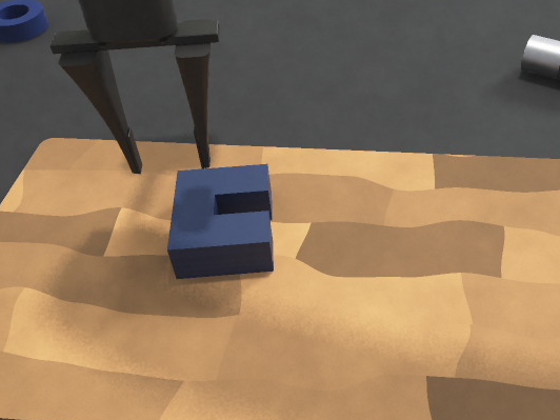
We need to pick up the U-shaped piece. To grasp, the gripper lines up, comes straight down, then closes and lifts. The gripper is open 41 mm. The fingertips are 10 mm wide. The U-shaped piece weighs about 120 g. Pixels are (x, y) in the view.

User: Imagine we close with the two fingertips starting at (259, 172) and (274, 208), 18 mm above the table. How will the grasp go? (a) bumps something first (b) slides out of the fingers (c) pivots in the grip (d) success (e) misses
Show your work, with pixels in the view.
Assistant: Way in: clear.
The fingers overlap it by 13 mm from their tips.
Width at the pads: 29 mm
Once gripped, the pads press on it about 10° from head-on.
Weight: about 120 g
Center of mass: (220, 219), 42 mm horizontally from the middle of where it's gripped
The pads can hold that.
Answer: d
